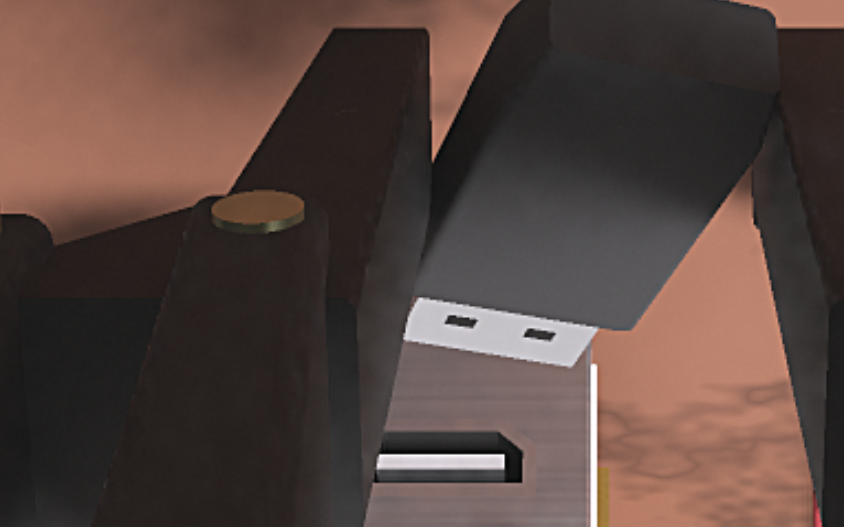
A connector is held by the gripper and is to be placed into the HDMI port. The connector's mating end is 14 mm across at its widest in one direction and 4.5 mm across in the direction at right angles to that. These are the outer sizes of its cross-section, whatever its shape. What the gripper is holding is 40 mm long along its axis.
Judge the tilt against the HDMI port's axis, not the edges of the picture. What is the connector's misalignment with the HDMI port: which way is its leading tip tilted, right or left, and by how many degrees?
Left, 19 degrees
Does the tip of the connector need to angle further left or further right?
Further right
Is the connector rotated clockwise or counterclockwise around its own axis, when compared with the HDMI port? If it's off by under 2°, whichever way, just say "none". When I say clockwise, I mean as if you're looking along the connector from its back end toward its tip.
none
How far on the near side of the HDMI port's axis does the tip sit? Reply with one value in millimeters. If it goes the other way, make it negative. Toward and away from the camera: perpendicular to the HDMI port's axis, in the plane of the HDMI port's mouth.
1.2
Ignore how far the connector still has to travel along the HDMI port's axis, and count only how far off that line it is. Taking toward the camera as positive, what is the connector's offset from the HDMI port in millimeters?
1.2 mm
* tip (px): (485, 329)
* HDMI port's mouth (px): (440, 457)
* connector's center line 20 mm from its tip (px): (567, 193)
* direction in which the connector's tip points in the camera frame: [-0.33, 0.56, 0.76]
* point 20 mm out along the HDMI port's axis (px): (424, 348)
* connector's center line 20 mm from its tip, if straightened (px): (472, 191)
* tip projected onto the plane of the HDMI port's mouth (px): (496, 462)
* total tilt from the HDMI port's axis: 19°
